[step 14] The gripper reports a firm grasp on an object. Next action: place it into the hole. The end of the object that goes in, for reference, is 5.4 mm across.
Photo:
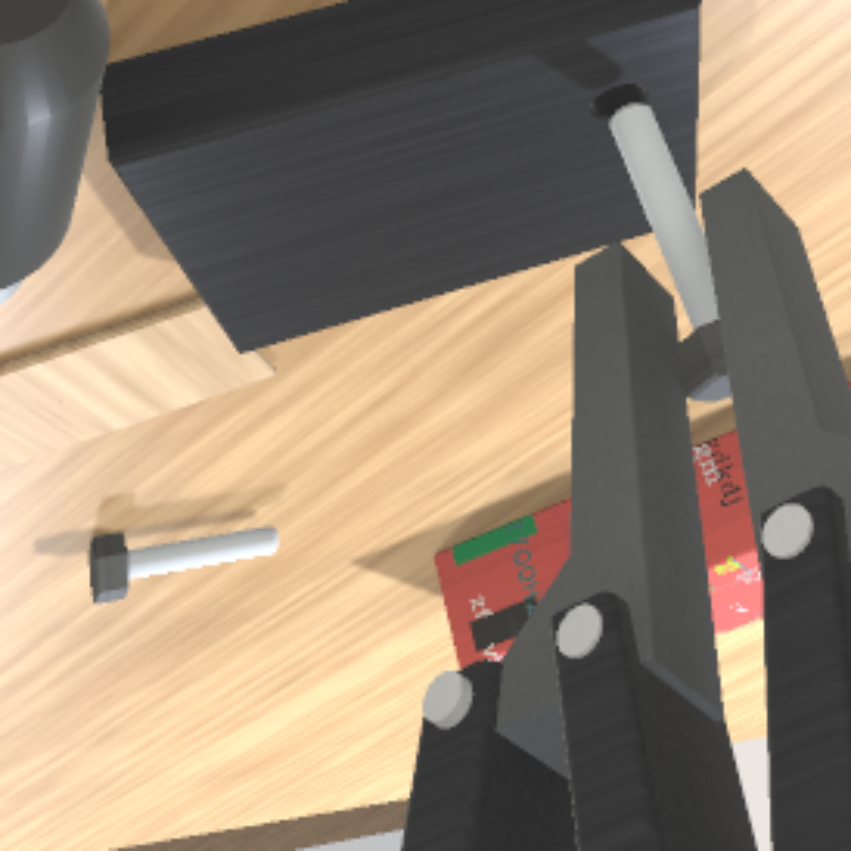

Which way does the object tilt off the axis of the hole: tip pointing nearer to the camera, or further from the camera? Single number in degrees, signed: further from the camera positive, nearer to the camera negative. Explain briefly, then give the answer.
Tip at [627, 111]
20 mm back along its center line: [688, 256]
If it were straight, that would be at [680, 253]
The difference has a component of 7.2 px further from the camera
At about 3.65 px/mm, that's 7.2 / 3.65 = 2.0 mm
Its back end leans asin(2.0 / 20) = 6° that way, so its tip points nearer to the camera
=> -6

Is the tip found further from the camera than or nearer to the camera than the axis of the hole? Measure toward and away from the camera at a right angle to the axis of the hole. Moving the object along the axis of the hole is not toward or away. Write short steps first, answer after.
Tip at [627, 111], hole at [619, 102]
Gap along the axis ≈ 3.5 mm
Pushed straight in, it lands at [619, 88]
Its miss has a component of 12.8 px nearer to the camera
Scale that way ≈ 4.22 px/mm
Offset = 12.8 / 4.22 = 3.0 mm
=> nearer

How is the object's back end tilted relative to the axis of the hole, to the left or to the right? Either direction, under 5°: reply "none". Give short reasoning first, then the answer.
Tip at [627, 111]
20 mm back along its center line: [688, 256]
If it were straight, that would be at [680, 253]
The difference has a component of 6.4 px to the right
At about 8.76 px/mm, that's 6.4 / 8.76 = 0.7 mm
Its back end leans asin(0.7 / 20) = 2° that way, so its tip points to the left
=> none

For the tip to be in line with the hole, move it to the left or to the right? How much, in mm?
left, 0.6 mm

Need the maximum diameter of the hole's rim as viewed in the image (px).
54 px

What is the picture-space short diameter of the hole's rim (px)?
28 px

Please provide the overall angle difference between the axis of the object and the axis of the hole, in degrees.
6°
